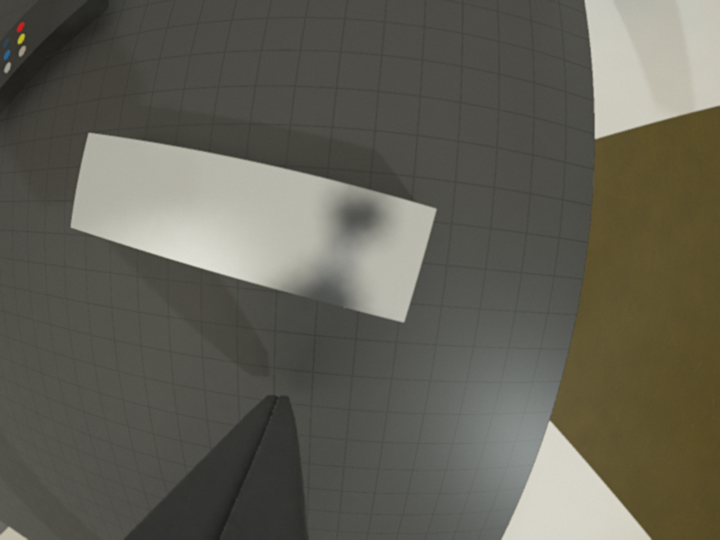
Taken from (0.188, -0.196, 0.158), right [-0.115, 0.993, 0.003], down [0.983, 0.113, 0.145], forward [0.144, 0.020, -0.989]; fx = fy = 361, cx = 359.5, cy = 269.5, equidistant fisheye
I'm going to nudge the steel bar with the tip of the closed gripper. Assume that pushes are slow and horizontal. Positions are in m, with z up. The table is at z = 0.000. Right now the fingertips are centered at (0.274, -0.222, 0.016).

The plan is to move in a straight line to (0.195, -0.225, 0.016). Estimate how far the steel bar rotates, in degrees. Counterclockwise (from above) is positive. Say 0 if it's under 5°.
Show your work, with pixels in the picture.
The push goes from (279, 406) to (284, 229).
In the picture, it goes mostly up.
The center of mass is at (233, 214).
The push's line passes right of the center of mass.
Pushing up, right of the center of mass, turns it counterclockwise.
Answer: 18
